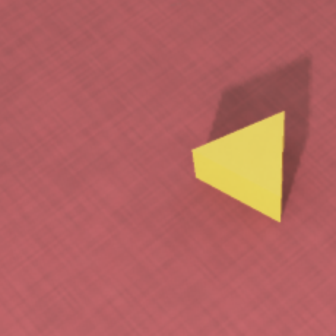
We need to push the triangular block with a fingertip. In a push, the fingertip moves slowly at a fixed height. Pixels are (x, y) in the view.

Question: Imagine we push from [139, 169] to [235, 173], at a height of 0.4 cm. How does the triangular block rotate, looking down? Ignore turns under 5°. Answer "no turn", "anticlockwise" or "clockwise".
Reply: no turn
